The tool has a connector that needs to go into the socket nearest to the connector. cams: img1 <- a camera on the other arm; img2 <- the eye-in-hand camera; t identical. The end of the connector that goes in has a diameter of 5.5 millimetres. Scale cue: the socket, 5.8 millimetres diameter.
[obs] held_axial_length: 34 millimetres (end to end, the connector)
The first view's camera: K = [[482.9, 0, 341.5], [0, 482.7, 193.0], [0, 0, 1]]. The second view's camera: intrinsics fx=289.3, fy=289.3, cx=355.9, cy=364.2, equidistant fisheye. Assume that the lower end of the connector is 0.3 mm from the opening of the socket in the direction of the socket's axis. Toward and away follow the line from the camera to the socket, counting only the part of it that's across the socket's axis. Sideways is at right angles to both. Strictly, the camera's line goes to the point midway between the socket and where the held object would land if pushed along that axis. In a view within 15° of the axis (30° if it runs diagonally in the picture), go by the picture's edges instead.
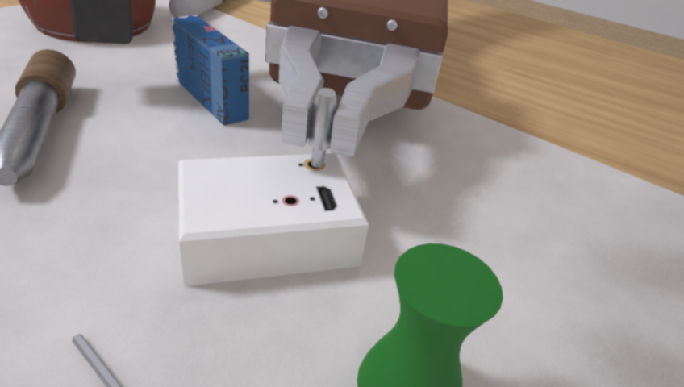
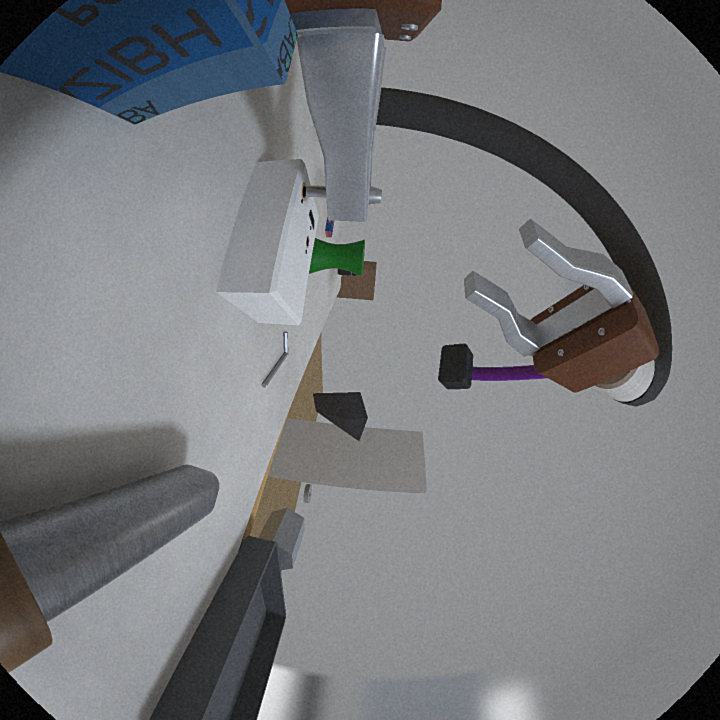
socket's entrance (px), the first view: (314, 164)
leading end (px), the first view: (317, 164)
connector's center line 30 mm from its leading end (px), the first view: (325, 101)
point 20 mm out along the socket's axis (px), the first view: (318, 122)
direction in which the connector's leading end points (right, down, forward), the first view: [-0.14, 0.75, 0.65]
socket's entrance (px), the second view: (304, 191)
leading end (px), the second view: (305, 191)
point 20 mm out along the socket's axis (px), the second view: (348, 192)
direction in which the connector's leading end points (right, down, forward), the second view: [-1.00, -0.09, -0.03]
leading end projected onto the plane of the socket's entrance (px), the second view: (304, 191)
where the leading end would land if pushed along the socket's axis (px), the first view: (317, 165)
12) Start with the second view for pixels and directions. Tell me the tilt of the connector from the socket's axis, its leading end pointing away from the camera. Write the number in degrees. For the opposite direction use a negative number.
-3.0
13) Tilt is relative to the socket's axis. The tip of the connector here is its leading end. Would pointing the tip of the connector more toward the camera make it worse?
Yes
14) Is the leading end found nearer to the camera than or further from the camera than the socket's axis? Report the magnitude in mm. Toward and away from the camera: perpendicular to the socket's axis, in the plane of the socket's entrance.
further, 1 mm
